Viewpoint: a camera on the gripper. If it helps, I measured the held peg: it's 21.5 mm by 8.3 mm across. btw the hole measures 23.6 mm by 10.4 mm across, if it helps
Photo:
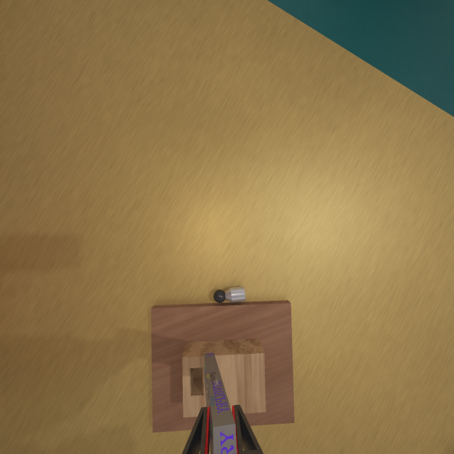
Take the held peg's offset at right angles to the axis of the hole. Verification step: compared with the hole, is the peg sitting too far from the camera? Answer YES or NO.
NO
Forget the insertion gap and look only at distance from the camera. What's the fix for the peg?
Move it away from the camera.
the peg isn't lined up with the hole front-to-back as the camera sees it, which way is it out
forward, toward the camera
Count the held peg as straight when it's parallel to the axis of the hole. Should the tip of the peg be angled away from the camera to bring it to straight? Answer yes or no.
no
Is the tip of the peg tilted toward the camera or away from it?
away
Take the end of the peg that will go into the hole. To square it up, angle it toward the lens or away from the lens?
Toward the lens
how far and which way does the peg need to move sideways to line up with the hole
10 mm left
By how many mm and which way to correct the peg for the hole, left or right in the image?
10 mm left
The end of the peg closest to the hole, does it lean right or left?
It leans left.
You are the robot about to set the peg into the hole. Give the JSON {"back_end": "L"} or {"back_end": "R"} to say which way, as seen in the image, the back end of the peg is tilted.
{"back_end": "R"}
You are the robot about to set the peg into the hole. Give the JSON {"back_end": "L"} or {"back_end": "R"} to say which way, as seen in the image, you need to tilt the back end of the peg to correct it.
{"back_end": "L"}
